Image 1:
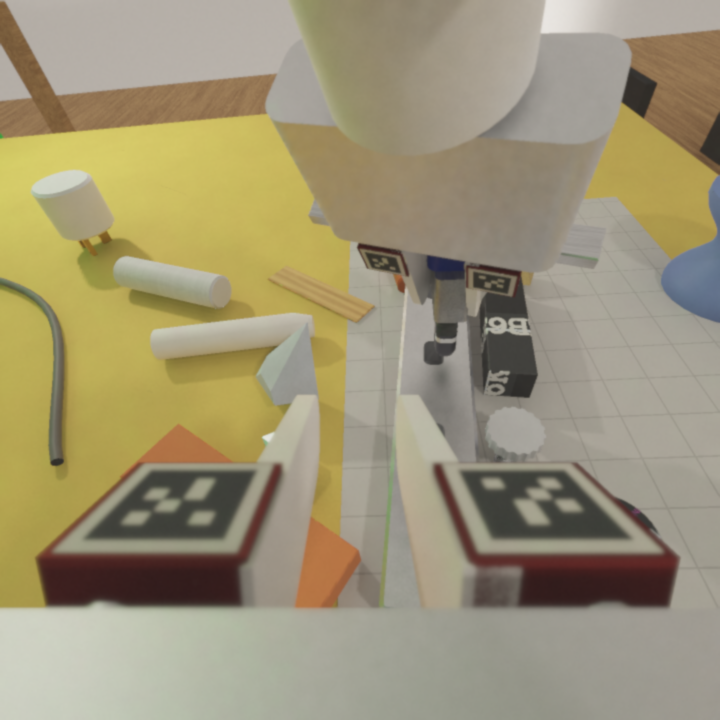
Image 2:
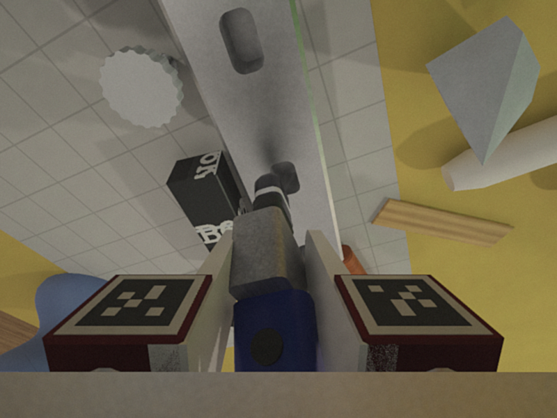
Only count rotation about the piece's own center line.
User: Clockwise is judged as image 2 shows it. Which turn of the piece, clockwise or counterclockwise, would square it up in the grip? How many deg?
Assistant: clockwise, 19°
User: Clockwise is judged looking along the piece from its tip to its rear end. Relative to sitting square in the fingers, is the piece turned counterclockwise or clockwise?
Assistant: clockwise
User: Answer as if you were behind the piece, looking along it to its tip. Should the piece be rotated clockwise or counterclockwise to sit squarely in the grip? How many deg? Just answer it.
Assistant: clockwise, 19°
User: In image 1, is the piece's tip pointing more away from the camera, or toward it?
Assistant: away
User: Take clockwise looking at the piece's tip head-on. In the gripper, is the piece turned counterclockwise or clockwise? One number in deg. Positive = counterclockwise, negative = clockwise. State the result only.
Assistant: -19
